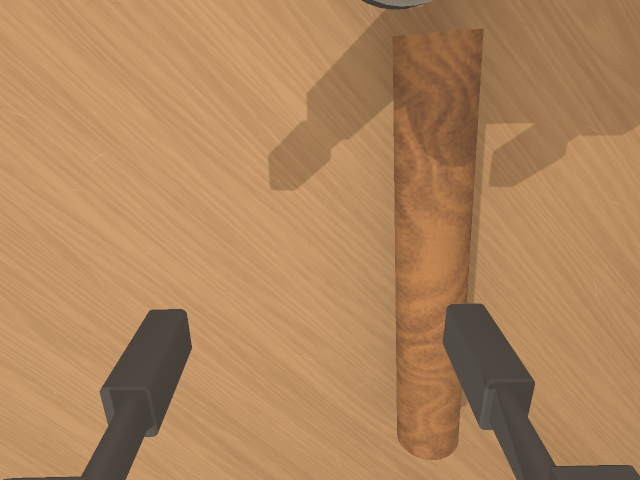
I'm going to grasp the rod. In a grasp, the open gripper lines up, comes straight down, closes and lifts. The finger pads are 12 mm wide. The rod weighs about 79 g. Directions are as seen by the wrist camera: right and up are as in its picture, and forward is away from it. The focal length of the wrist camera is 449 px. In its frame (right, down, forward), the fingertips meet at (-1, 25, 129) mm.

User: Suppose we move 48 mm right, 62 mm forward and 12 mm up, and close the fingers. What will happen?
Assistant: It's held firmly, and lifts cleanly.

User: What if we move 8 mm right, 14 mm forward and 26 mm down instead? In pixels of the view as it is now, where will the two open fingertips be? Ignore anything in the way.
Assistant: (227, 403) and (456, 399)

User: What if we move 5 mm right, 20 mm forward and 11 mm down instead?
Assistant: (223, 351) and (442, 347)
